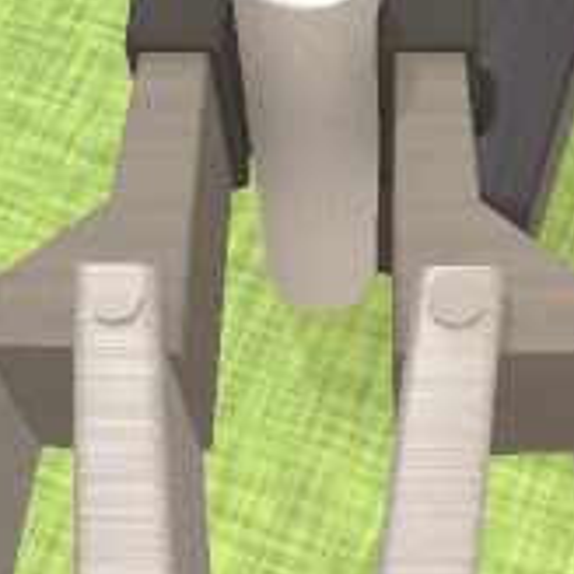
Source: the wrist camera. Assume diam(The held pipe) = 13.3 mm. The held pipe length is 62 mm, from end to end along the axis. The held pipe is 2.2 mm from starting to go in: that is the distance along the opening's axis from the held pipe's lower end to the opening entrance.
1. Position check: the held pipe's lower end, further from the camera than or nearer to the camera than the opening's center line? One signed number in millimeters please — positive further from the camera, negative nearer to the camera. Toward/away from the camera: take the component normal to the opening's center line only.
-25
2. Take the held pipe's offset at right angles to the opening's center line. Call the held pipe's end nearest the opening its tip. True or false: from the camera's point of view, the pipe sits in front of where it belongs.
True
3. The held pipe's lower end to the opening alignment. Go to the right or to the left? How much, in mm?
right, 16 mm
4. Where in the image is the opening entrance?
(445, 99)
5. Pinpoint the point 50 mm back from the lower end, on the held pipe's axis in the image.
(308, 24)
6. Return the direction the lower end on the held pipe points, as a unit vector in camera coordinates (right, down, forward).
[-0.03, 0.56, 0.83]
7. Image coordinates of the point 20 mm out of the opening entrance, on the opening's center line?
(449, 7)
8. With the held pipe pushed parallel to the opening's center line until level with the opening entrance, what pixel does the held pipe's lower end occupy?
(322, 270)
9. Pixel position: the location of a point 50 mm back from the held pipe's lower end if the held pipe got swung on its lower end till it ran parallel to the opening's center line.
(297, 13)
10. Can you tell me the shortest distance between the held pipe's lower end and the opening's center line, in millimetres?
29 mm
